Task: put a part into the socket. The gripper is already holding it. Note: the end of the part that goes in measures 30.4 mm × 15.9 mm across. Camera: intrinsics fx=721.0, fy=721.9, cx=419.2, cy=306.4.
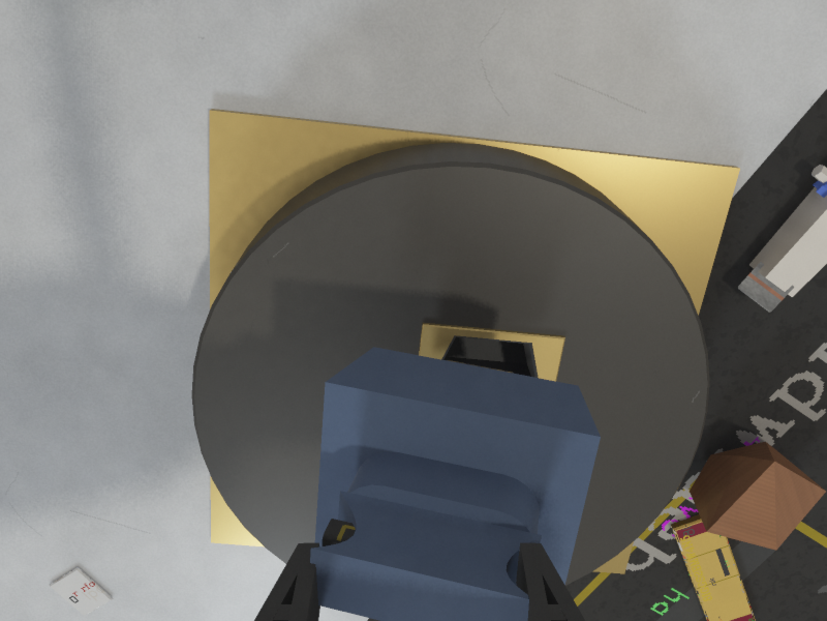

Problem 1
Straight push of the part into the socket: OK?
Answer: No. Tilt the part's rear end 12° right and 4° away from the camera, pivoting on its tip. Move the part 4.5 mm right. Then guide it straight in.
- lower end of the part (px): [476, 389]
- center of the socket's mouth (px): [488, 370]
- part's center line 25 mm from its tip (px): [463, 435]
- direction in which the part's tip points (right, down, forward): [0.20, -0.36, 0.91]
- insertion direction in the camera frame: [-0.02, -0.39, 0.92]
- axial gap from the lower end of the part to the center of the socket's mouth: 11.6 mm
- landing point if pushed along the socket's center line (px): [472, 370]
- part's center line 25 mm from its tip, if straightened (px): [484, 438]
